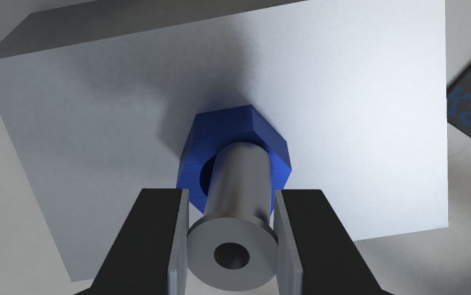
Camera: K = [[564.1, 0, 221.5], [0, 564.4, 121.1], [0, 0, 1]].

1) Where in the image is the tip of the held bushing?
(243, 167)
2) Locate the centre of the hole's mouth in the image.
(233, 179)
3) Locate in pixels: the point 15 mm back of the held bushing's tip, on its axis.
(238, 207)
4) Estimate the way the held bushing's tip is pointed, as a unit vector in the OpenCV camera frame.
[0.11, -0.50, 0.86]
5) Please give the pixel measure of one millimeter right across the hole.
4.2
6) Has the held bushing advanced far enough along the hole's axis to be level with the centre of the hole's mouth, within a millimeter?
Yes
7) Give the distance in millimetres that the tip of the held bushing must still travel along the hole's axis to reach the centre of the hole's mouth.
0.9 mm
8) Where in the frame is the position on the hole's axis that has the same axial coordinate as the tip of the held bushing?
(233, 181)
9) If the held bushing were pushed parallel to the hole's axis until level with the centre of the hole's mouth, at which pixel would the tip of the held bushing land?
(243, 165)
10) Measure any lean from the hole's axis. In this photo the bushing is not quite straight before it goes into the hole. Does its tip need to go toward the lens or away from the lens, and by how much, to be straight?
Away from the lens, 2°
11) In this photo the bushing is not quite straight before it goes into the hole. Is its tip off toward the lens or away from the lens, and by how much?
Toward the lens, 2°
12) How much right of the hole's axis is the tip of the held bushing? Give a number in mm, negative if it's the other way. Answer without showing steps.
2.5
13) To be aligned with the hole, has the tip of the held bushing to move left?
Yes
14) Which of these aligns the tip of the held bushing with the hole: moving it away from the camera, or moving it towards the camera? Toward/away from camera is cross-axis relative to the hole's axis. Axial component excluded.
Away
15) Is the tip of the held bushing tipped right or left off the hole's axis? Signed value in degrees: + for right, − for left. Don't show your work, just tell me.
6
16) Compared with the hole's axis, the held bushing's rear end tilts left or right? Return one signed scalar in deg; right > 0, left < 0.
-6
